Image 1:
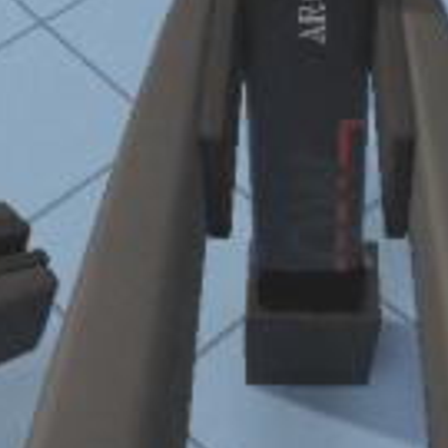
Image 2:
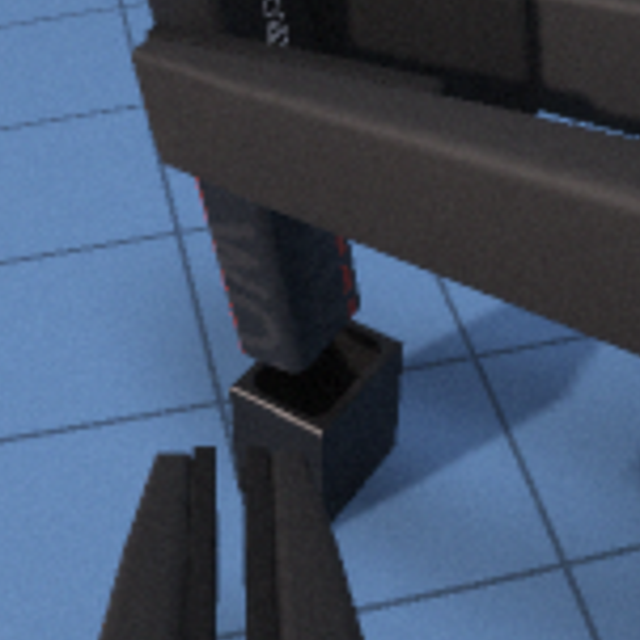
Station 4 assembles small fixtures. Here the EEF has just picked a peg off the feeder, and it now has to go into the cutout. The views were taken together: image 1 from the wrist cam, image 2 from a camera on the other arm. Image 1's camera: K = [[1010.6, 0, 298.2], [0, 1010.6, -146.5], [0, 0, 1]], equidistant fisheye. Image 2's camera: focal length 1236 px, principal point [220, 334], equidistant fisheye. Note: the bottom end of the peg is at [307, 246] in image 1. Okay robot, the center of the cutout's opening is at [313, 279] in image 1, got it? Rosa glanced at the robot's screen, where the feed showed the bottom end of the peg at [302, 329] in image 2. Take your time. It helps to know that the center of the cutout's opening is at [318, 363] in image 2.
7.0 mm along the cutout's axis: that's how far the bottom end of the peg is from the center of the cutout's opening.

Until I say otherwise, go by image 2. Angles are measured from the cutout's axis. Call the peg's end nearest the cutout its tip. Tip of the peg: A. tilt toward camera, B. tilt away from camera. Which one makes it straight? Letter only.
B
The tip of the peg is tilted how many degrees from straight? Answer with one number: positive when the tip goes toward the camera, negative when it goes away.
+3°
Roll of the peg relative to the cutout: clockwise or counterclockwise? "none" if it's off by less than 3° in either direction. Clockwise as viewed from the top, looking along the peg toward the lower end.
none
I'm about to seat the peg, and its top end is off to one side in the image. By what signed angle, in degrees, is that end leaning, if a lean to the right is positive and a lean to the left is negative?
-8°
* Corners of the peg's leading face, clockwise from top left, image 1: [260, 224], [355, 223], [357, 269], [258, 269]
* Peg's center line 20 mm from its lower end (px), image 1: [307, 155]
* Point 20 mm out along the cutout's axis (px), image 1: [320, 209]
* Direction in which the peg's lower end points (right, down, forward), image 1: [0.01, 0.90, 0.44]
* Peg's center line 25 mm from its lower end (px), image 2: [270, 187]
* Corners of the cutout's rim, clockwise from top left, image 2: [316, 310], [386, 343], [319, 420], [247, 383]
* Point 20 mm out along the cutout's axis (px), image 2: [318, 260]
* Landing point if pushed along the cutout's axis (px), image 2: [302, 363]
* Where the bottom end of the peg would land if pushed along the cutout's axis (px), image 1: [305, 269]
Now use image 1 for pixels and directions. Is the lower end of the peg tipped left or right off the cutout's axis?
Right
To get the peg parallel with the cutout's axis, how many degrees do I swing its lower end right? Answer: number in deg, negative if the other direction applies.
-3
